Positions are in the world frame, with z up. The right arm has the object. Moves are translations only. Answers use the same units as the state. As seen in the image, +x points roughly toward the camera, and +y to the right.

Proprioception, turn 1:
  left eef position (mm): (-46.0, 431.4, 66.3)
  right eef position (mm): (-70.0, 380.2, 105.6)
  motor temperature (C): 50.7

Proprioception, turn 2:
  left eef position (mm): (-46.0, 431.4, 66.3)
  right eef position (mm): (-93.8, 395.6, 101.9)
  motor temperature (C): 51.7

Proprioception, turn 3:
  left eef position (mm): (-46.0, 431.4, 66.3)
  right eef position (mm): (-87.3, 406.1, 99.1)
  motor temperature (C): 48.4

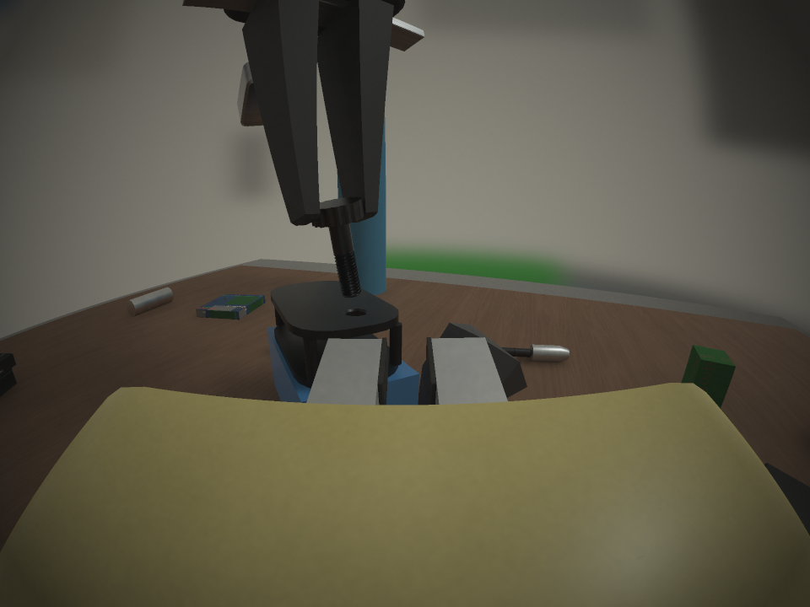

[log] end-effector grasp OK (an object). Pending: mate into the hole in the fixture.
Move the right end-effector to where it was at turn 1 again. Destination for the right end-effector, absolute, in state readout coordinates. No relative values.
(-70.0, 380.2, 105.6)
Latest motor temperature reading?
48.4 C
